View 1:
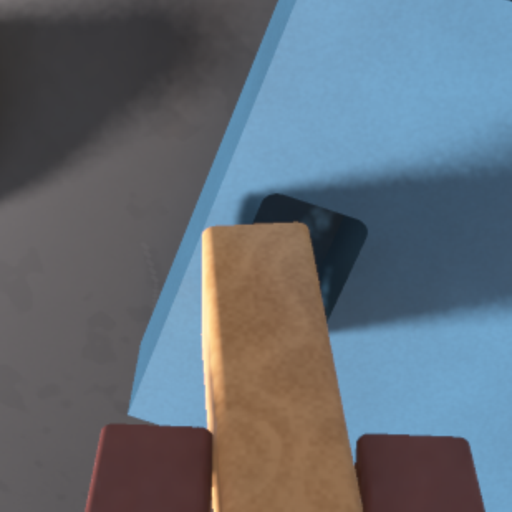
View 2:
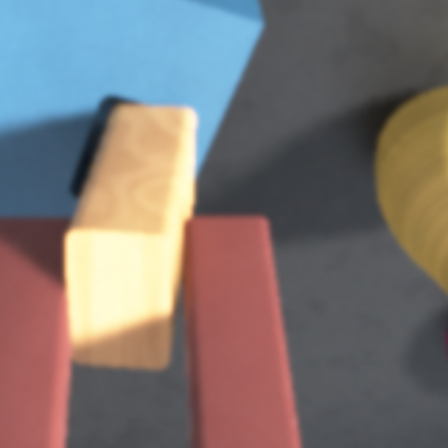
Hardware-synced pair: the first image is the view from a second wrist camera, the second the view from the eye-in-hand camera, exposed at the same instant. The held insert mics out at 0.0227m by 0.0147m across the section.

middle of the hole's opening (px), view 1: x=290, y=273
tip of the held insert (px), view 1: x=253, y=284
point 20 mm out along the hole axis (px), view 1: x=290, y=372
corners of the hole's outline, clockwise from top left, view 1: x=266, y=189, x=373, y=224, x=312, y=353, x=211, y=320
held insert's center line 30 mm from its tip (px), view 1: x=278, y=478
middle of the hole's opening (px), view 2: x=124, y=156
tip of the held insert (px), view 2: x=152, y=164
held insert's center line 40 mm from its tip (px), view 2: x=125, y=276
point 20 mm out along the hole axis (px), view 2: x=124, y=221
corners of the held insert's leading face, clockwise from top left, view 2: x=112, y=104, x=194, y=108, x=190, y=220, x=113, y=216
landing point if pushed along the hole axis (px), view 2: x=152, y=155
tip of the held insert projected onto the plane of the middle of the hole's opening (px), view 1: x=254, y=272
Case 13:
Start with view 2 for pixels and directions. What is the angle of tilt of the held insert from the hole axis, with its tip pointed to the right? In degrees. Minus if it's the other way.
7
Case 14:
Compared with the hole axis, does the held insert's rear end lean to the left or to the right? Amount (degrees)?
left, 7°
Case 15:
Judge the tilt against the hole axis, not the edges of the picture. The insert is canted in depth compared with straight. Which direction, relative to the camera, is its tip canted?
Away from the camera
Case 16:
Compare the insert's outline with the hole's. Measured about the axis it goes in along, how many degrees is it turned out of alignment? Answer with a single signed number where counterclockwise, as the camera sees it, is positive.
+19 degrees
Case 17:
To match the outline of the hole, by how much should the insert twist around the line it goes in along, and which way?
Clockwise, 19°.
